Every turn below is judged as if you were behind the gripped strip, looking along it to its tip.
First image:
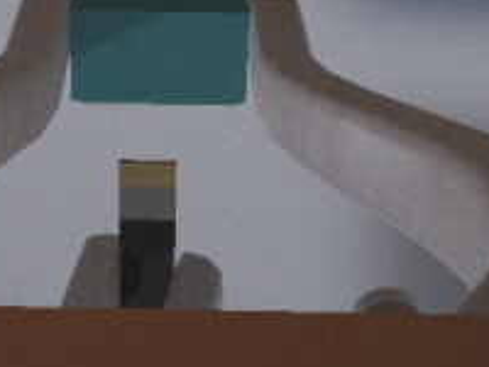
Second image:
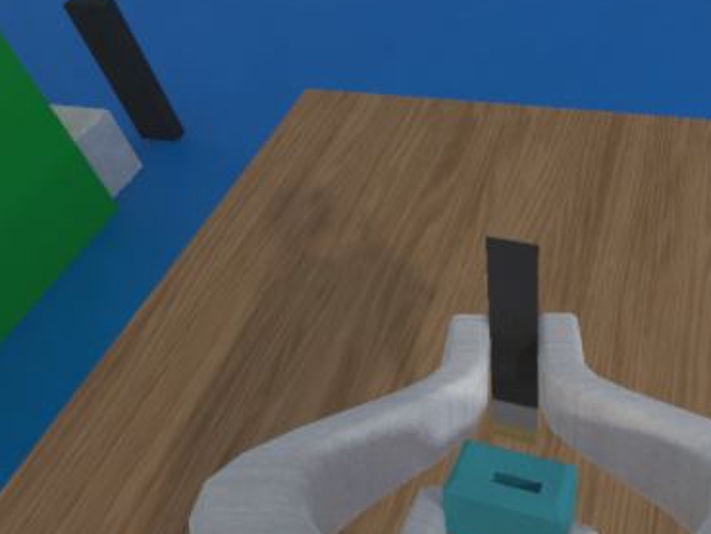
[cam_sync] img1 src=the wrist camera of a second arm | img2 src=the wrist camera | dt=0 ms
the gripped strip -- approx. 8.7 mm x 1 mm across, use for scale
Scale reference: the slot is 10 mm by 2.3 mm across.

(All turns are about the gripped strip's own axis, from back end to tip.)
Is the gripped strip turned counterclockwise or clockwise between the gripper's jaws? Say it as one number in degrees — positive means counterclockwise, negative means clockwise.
-16
